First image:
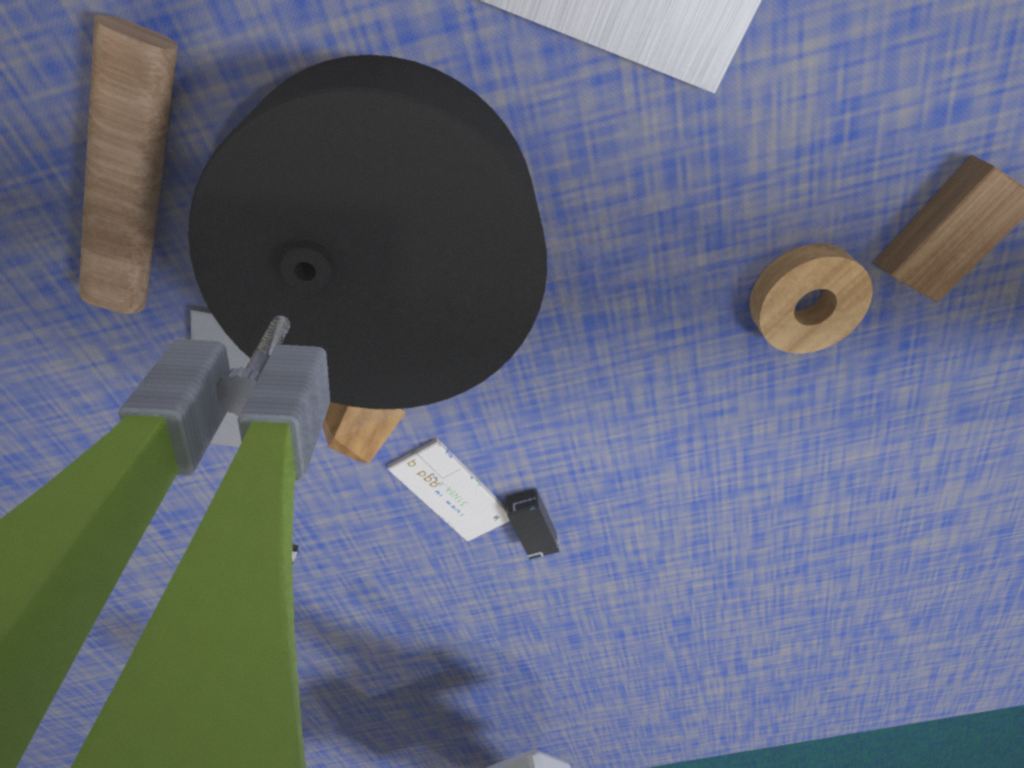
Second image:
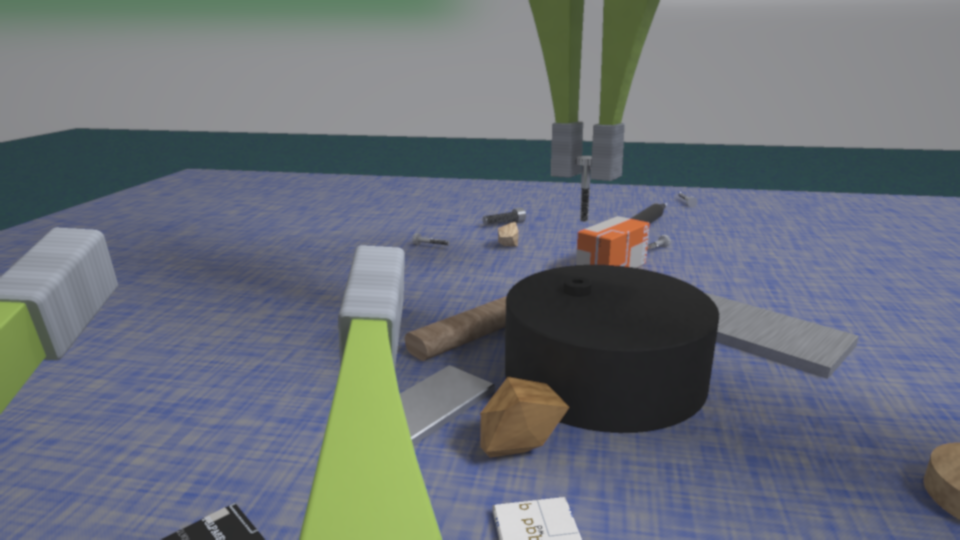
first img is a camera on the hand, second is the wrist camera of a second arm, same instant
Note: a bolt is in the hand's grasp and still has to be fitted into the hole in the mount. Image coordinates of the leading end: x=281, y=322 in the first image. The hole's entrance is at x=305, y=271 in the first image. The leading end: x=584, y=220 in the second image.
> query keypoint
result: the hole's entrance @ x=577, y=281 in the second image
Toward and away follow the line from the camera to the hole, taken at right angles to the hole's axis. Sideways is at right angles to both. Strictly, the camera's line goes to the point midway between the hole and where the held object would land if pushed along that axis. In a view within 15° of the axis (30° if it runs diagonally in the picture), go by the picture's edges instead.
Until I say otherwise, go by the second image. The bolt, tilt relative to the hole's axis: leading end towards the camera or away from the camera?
towards
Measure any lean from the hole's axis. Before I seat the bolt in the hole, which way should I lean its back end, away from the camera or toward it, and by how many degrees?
Toward the camera, by 3.0 degrees.
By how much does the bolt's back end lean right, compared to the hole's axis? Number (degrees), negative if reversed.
-0.6
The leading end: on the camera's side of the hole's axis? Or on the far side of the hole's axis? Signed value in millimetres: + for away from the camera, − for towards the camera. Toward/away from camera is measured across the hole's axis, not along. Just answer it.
+1.8
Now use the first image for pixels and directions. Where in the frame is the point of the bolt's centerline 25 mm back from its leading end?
x=247, y=386
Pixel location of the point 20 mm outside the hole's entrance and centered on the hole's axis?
x=288, y=310
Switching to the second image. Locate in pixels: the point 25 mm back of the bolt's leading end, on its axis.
x=586, y=165
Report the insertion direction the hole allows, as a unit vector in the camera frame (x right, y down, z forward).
[0.01, 0.93, 0.37]
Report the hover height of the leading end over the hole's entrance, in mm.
28.9 mm
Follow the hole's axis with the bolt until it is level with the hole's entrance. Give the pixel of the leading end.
x=580, y=280
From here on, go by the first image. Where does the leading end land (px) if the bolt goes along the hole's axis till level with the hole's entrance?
x=306, y=264
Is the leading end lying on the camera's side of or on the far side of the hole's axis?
camera's side
